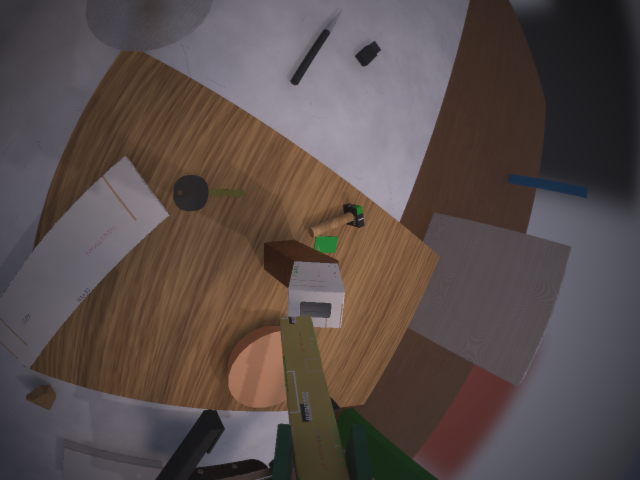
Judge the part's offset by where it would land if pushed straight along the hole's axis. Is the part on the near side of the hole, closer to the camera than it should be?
No
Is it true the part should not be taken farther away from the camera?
Yes
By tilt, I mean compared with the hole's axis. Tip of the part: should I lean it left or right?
Right.
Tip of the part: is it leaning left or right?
Left.
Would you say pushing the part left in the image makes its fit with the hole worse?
Yes
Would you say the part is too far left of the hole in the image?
Yes
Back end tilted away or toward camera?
away
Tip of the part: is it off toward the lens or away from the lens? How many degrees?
Toward the lens, 9.6°
